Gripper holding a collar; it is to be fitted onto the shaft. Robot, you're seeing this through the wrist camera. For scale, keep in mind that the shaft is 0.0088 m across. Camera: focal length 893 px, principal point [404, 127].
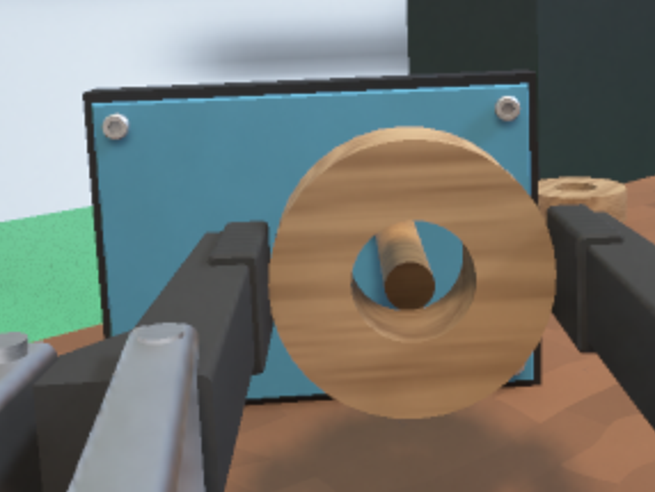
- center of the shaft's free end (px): [409, 286]
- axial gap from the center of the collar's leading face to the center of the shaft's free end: 3 mm
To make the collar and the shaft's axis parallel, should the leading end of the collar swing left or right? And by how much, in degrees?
0°
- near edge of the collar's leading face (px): [372, 131]
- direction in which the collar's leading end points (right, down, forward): [-0.07, -0.13, 0.99]
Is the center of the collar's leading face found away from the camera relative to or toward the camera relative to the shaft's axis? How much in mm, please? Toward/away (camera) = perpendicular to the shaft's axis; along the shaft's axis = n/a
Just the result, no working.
toward, 6 mm
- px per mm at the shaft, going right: 5.8
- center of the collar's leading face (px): [406, 255]
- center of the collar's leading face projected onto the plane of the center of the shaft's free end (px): [405, 251]
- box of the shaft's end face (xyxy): [384, 262, 435, 311]
